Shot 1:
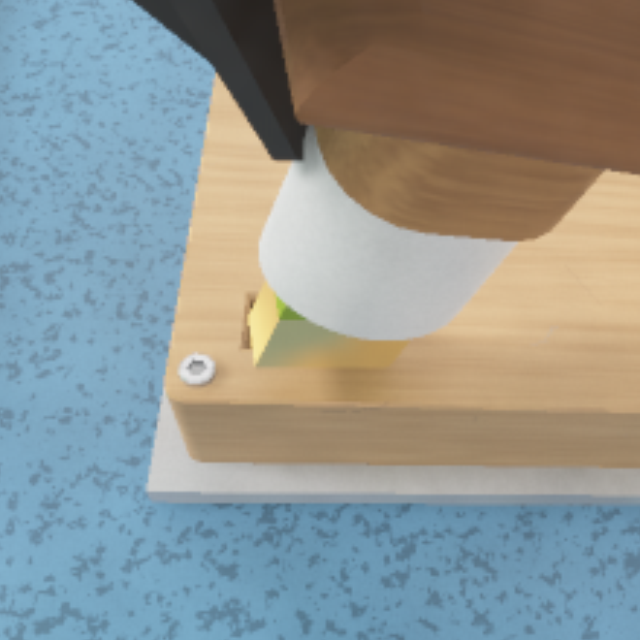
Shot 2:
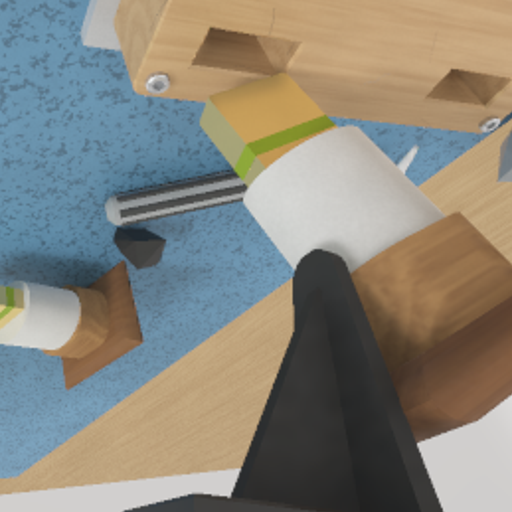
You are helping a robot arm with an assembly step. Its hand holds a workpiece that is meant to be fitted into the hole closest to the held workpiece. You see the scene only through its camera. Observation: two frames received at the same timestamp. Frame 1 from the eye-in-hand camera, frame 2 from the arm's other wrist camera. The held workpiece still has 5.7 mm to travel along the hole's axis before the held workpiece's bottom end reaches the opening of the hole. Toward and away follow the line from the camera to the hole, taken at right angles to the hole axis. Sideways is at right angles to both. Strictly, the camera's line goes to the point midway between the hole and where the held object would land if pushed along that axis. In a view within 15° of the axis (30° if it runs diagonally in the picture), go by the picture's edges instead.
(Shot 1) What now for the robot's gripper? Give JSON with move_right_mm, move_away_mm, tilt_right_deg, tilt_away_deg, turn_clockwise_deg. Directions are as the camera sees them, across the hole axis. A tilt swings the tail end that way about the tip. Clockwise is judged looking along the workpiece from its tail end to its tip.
{"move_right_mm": 0.2, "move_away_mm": 8.1, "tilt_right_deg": -18, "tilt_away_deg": 0, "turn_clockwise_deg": 12}
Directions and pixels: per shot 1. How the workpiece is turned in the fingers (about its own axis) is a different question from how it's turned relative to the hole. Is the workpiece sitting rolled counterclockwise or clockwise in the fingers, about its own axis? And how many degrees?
counterclockwise, 18°
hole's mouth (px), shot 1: [320, 323]
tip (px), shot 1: [319, 345]
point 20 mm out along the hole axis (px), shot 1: [319, 257]
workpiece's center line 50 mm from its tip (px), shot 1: [441, 151]
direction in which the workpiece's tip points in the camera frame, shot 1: [-0.44, 0.49, 0.75]
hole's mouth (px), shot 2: [247, 55]
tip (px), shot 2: [241, 96]
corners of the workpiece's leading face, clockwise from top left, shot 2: [208, 95], [282, 72], [270, 97], [199, 120]
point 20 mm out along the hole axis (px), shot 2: [278, 112]
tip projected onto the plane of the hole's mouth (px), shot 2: [233, 81]
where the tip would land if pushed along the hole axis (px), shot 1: [319, 362]
